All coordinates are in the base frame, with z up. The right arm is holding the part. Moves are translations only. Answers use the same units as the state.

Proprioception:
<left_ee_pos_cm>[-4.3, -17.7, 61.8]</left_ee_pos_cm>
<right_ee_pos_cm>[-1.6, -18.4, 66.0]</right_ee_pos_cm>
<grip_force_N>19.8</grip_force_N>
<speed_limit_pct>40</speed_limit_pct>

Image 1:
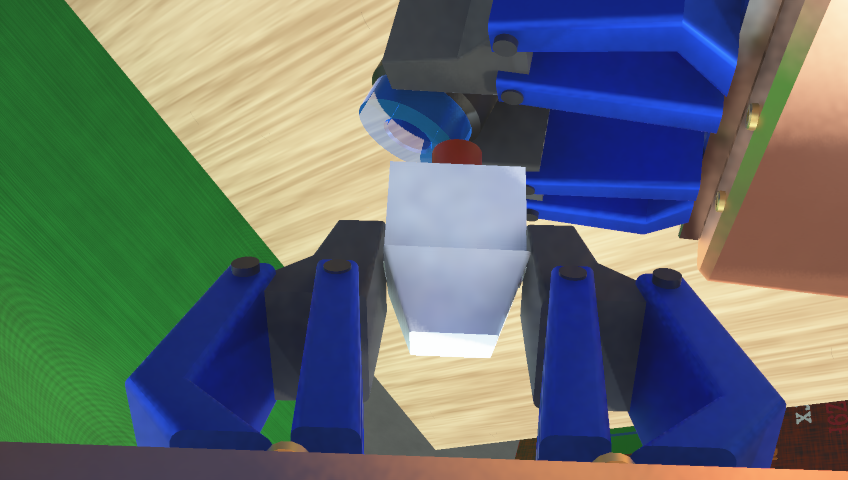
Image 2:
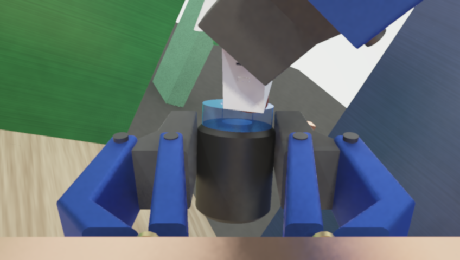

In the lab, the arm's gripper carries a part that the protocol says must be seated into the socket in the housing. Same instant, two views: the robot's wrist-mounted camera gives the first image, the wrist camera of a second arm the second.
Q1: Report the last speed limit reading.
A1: 40%
